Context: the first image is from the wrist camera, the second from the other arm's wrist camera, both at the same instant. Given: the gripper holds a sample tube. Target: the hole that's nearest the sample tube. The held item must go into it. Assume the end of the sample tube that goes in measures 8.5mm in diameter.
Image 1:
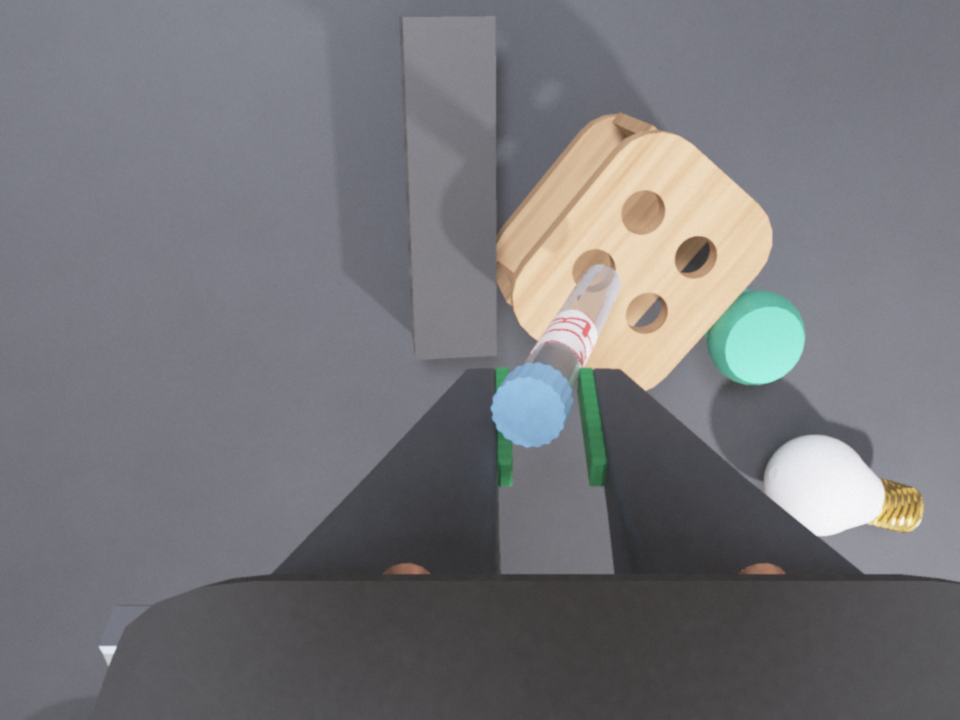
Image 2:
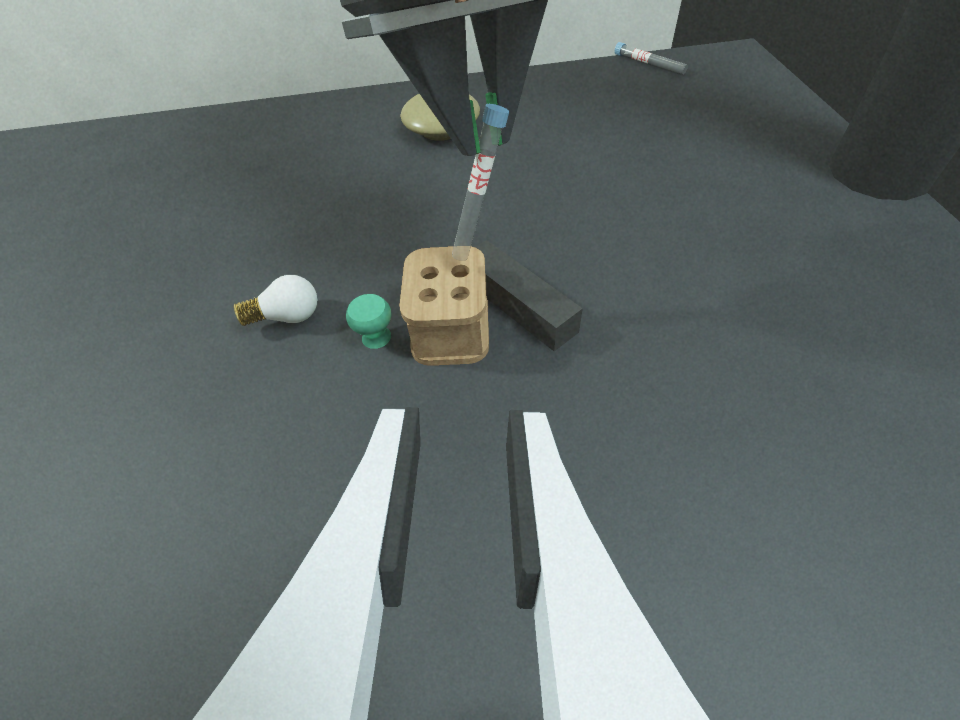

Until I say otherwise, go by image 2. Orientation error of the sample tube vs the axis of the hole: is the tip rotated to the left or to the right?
Left

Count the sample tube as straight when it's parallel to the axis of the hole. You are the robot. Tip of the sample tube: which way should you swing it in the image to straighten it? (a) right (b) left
a

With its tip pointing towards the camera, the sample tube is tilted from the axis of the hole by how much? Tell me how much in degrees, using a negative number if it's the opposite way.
12

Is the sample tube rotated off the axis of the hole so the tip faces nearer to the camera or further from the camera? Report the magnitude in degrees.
Nearer, 12°
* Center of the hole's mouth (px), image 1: (594, 270)
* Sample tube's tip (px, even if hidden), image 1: (601, 283)
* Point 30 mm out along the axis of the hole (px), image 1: (630, 312)
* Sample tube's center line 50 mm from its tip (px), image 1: (558, 359)
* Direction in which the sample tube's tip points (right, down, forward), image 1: [0.26, -0.32, 0.91]
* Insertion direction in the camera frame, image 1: [-0.12, -0.35, 0.93]
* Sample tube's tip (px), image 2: (459, 257)
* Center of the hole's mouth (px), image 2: (460, 271)
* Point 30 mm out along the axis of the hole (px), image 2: (454, 225)
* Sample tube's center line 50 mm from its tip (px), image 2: (483, 161)
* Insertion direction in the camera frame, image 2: [0.06, 0.60, 0.80]
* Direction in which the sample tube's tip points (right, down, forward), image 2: [-0.25, 0.75, 0.62]
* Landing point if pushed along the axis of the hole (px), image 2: (461, 270)
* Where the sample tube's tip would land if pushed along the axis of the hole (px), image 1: (591, 271)
